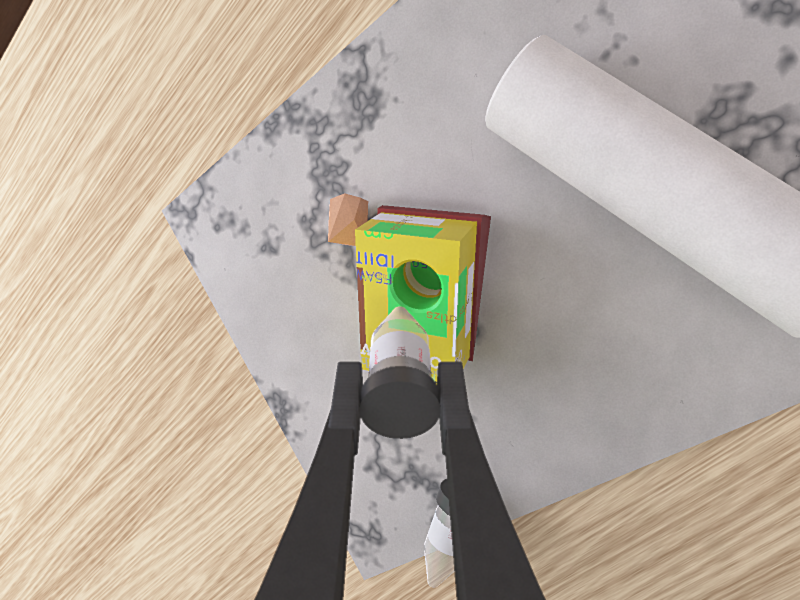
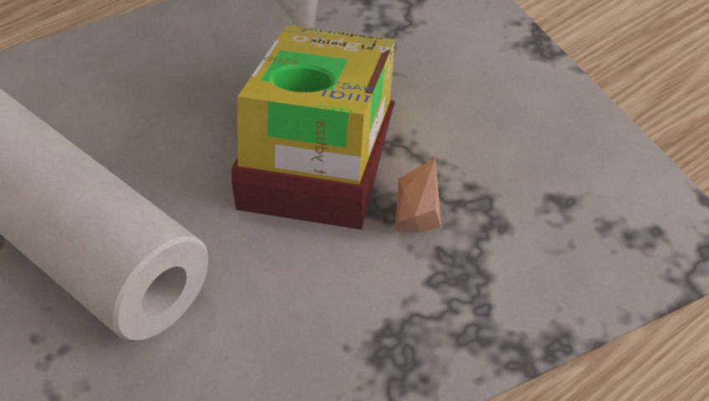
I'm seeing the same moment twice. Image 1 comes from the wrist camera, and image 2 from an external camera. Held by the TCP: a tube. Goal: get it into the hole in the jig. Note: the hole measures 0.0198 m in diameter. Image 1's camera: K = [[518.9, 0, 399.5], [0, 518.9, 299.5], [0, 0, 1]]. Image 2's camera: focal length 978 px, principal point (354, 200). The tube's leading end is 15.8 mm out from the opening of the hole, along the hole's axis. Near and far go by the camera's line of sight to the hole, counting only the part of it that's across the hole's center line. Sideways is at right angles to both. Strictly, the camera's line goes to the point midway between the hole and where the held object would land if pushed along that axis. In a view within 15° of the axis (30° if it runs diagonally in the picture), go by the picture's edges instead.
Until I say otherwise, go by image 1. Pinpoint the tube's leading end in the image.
(400, 311)
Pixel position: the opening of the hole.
(415, 286)
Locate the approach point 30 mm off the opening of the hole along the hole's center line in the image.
(385, 321)
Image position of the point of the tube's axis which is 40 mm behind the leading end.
(400, 391)
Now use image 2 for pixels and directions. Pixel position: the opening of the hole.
(302, 77)
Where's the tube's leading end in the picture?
(307, 29)
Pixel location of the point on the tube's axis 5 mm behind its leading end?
(303, 14)
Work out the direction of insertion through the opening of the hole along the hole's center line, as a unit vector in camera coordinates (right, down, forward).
[-0.06, 0.84, 0.53]
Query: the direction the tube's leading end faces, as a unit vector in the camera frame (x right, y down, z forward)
[0.26, 0.91, 0.31]
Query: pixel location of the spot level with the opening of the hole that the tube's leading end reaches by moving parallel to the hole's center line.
(305, 73)
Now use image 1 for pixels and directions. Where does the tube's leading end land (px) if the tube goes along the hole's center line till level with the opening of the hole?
(414, 294)
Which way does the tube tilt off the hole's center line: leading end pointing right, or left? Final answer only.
Left
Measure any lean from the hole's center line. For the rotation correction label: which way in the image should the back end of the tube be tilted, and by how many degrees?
Left, 22°
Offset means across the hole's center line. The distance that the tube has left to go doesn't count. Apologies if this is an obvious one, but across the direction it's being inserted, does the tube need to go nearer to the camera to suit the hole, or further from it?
nearer
